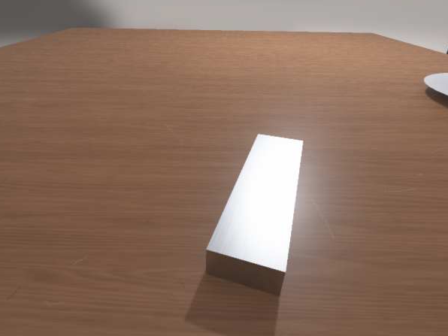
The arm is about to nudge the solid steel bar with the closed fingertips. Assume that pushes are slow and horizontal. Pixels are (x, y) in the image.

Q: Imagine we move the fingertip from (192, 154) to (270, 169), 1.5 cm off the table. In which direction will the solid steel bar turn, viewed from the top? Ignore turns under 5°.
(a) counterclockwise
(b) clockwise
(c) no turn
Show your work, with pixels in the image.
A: In the image, it goes mostly right.
The center of mass is at (265, 191). Projected to the push's height, it's at (266, 185).
The push's line passes above the center of mass.
Pushing right, above the center of mass, turns it clockwise.
Answer: b
